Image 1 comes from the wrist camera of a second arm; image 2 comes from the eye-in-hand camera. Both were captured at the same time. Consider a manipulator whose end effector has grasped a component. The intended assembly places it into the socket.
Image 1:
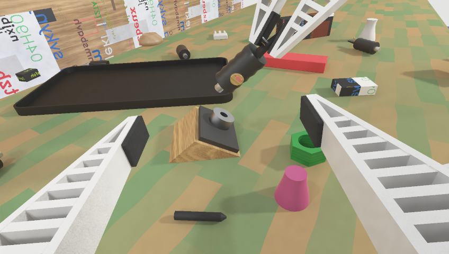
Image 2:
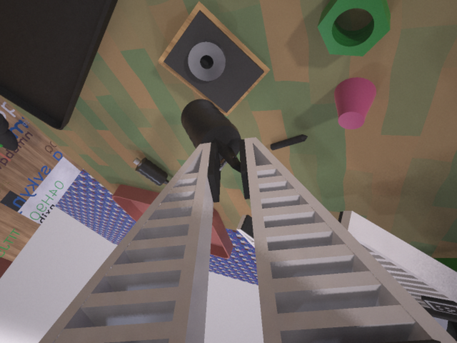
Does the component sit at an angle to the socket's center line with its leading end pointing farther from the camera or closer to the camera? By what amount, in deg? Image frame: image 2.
farther, 9°
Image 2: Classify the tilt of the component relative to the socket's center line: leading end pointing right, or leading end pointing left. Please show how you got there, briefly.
Leading end at [195, 112]
50 mm back along its center line: [229, 156]
If it were straight, that would be at [181, 165]
The difference has a component of 43.2 px right
At about 2.71 px/mm, that's 43.2 / 2.71 = 15.9 mm
Its rear end leans asin(15.9 / 50) = 19° that way, so its leading end points left
So: left
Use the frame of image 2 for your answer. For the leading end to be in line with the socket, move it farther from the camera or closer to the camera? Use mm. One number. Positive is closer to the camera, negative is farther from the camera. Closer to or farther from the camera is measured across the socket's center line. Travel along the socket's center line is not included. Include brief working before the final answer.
Image 2: leading end at [195, 112], socket at [206, 62]
Image 1: leading end at [217, 89], socket at [223, 114]
Let g be the gap along the axis, d the offset away from image 2's camera, and s the offset to the right in image 2
s ≈ 1.5 mm
In image 2 it looks 25.0 mm out along the axis: 0.24 g + 0.97 d - 0.02 s = 25.0
In image 1 it looks 14.6 mm out along the axis: 0.9 g - 0.29 d - 0.32 s = 14.6
Solving: g = 23.2 mm, d = 20.1 mm
So: 20.1
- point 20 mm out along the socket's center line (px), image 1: [234, 95]
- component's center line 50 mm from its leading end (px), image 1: [268, 44]
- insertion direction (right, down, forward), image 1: [-0.44, 0.75, 0.49]
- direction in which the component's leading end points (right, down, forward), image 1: [-0.66, 0.49, 0.57]
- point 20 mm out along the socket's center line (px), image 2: [203, 71]
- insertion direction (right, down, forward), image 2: [0.00, -0.56, 0.83]
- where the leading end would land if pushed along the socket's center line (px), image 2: [199, 96]
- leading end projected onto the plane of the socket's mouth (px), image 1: [205, 112]
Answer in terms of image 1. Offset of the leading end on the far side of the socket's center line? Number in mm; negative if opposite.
-14.0
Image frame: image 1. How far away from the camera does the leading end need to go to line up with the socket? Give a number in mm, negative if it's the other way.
14.0
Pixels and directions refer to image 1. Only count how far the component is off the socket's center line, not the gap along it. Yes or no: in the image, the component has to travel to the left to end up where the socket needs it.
No
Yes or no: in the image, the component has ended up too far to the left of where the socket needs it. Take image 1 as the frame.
Yes
